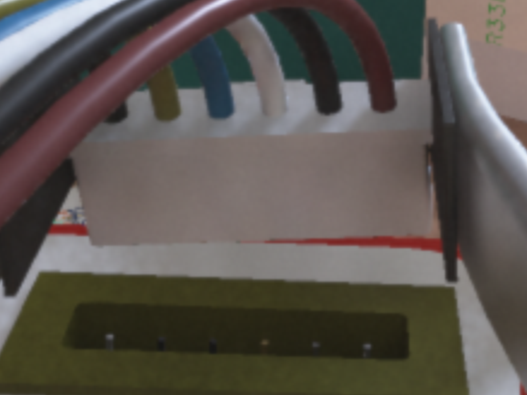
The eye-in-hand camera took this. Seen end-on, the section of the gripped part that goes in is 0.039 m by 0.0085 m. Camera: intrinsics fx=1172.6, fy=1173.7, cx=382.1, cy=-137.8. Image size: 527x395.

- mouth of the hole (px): [239, 330]
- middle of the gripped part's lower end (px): [263, 216]
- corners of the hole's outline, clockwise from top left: [77, 301], [407, 313], [410, 360], [58, 348]
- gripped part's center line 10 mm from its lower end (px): [253, 146]
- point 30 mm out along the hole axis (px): [246, 89]
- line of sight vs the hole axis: 56°
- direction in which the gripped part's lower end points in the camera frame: [0.07, 0.91, 0.42]
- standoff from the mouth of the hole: 1.34 cm
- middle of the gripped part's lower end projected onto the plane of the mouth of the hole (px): [260, 319]
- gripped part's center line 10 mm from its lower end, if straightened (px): [266, 136]

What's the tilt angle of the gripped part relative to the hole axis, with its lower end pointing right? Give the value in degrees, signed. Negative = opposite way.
8

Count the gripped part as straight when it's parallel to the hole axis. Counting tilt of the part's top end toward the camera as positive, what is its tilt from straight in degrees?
12°

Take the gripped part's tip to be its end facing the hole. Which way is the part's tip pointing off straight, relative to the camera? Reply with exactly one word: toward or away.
away

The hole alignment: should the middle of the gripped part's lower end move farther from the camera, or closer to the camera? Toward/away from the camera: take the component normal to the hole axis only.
closer

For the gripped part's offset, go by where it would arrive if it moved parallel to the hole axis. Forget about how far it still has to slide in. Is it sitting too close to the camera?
No

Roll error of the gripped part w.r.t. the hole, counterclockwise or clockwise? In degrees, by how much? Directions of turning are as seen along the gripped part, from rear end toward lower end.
3° clockwise

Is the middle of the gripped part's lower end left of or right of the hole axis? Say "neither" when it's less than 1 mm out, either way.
right

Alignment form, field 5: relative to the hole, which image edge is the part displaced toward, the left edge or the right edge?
Right edge

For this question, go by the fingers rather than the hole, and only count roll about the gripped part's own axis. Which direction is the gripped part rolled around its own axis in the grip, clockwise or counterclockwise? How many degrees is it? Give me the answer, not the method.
3° clockwise
